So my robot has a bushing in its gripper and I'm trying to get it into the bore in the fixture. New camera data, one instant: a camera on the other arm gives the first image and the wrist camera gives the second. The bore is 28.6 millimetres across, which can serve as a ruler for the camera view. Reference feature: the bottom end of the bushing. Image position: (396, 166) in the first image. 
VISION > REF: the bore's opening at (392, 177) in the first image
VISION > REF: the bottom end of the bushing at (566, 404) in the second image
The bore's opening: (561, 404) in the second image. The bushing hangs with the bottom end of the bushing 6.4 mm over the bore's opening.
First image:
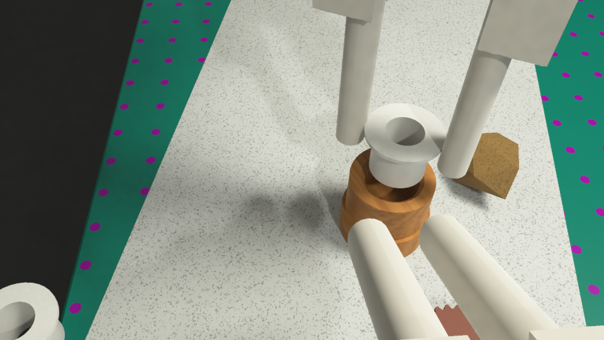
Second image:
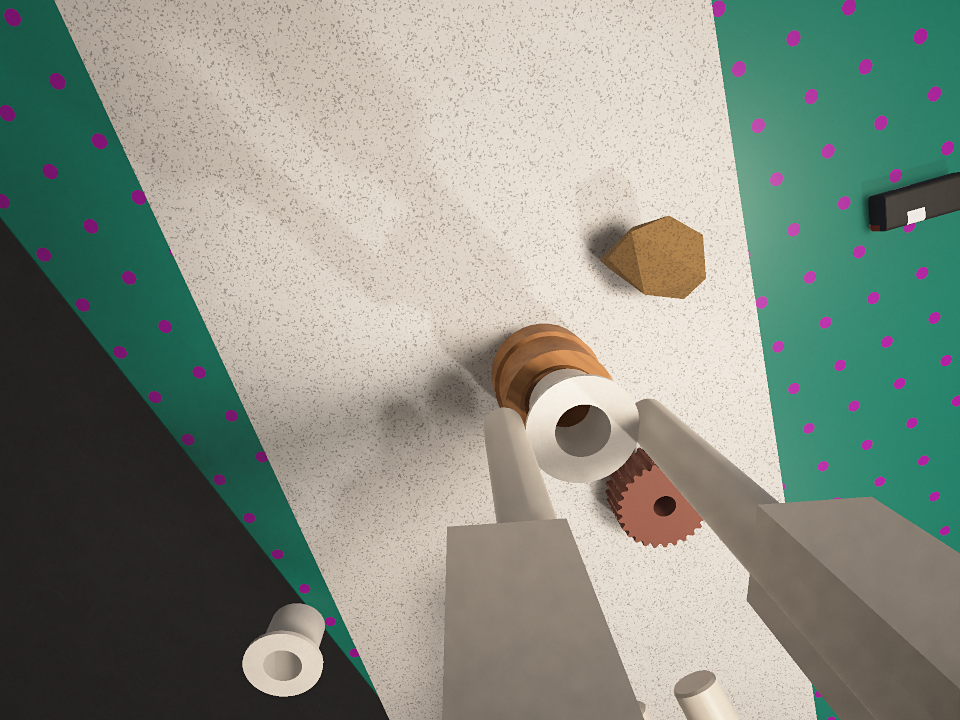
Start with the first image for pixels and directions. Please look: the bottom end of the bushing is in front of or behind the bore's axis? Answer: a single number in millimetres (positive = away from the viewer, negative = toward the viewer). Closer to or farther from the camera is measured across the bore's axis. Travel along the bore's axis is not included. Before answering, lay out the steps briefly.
The first image: leading end at (396, 166), bore at (392, 177)
The second image: leading end at (566, 404), bore at (561, 404)
Let g be the gap along the axis, d the offset away from the first image's camera, and s the offset to the right in the first image
s ≈ 0.8 mm
In the first image it looks 5.9 mm out along the axis: 0.64 g + 0.77 d = 5.9
In the second image it looks 0.9 mm out along the axis: 0.4 g - 0.84 d + 0.36 s = 0.9
Solving: g = 6.4 mm, d = 2.3 mm
Answer: 2.3
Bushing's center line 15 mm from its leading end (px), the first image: (401, 146)
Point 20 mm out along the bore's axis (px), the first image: (398, 151)
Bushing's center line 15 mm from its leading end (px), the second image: (575, 419)
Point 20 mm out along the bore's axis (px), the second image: (573, 424)
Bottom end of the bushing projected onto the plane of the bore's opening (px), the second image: (562, 398)
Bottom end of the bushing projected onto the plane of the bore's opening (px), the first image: (394, 174)
